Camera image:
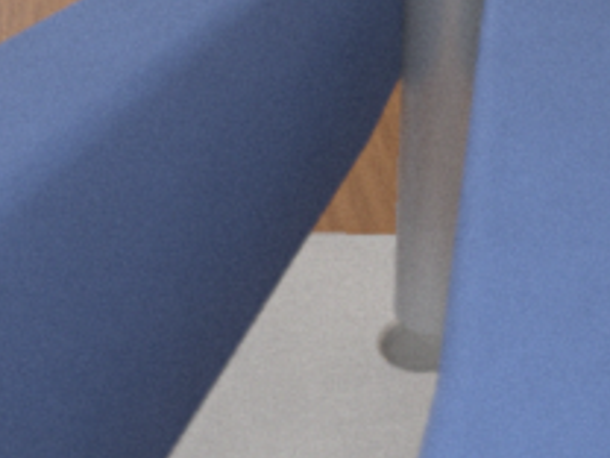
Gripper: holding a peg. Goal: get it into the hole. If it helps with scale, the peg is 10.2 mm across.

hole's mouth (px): (430, 340)
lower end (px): (442, 306)
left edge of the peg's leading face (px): (393, 306)
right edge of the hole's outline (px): (478, 339)
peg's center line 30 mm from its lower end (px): (453, 36)
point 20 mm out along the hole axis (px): (436, 169)
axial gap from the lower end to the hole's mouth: 6.4 mm

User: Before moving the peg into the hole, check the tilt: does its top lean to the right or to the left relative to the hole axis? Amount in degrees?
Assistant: 0 degrees

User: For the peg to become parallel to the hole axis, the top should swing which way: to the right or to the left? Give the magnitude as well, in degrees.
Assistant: 0 degrees

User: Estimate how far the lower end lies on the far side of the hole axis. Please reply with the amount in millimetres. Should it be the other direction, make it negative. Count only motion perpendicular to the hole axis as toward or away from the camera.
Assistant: -3.6

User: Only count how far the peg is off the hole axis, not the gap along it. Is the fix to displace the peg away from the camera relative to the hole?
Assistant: Yes

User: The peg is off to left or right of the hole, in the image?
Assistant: Right
